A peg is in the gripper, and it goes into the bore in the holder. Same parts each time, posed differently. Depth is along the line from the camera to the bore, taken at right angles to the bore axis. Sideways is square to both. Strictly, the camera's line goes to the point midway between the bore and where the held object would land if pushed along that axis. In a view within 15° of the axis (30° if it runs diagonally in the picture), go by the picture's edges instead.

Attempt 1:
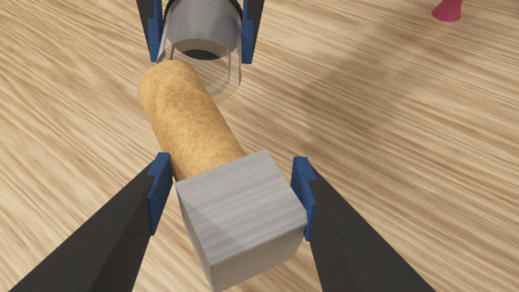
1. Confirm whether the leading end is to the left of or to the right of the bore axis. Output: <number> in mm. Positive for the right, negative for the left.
-14.5
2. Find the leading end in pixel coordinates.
(168, 86)
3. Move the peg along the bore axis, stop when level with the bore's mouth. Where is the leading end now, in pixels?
(169, 76)

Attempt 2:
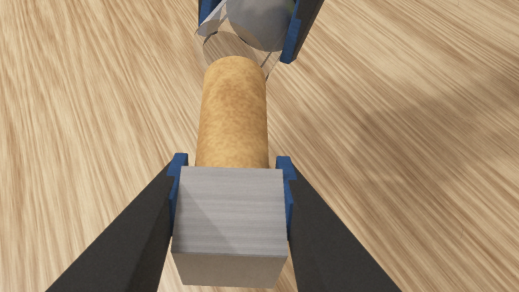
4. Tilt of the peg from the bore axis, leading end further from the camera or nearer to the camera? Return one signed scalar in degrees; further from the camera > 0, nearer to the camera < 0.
13.5
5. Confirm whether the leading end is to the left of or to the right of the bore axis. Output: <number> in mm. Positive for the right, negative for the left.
8.4
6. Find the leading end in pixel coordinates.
(234, 81)
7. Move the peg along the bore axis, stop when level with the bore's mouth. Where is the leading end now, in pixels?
(240, 72)

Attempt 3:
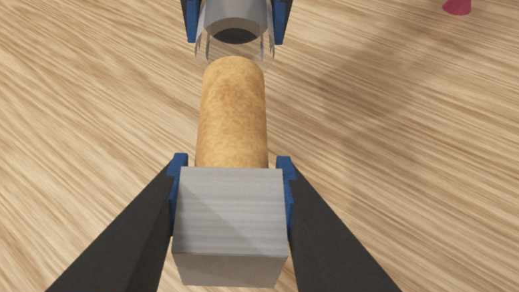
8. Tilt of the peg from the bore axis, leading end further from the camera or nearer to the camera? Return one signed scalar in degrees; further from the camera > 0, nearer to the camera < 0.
0.0
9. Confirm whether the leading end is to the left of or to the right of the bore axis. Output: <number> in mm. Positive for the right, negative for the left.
-0.2
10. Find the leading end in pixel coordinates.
(233, 81)
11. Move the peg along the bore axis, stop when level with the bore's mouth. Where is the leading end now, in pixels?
(234, 54)

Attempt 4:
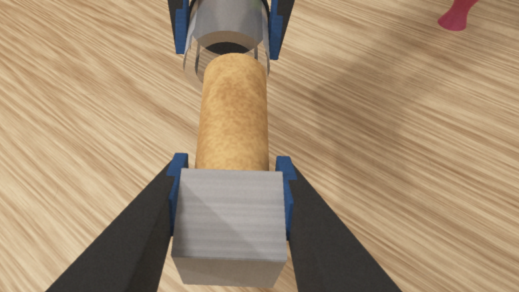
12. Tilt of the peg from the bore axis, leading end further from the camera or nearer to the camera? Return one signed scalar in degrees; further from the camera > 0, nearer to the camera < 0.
-2.3
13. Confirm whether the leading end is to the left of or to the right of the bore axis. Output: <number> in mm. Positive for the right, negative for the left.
4.5
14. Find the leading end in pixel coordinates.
(234, 78)
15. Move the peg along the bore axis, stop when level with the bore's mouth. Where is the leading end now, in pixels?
(235, 74)

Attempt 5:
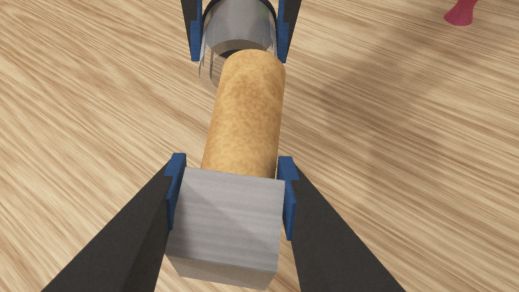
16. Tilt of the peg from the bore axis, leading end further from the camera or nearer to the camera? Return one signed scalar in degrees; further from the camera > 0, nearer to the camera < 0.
-5.8
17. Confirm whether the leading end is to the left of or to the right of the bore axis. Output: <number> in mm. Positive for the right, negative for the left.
8.2
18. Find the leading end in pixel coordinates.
(253, 74)
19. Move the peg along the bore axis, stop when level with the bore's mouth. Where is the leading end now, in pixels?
(253, 55)

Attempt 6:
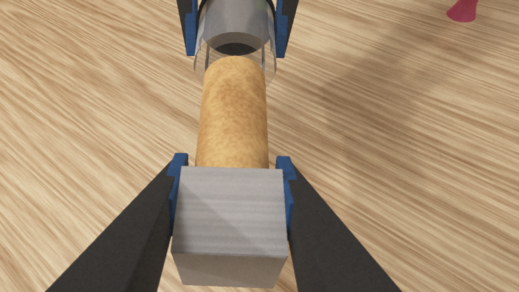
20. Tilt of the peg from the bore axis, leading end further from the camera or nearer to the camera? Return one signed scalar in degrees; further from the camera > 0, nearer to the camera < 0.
0.0
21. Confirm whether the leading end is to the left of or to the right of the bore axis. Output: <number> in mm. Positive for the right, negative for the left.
0.0
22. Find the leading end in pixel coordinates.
(234, 81)
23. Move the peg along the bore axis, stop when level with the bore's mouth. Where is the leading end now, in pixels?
(234, 68)
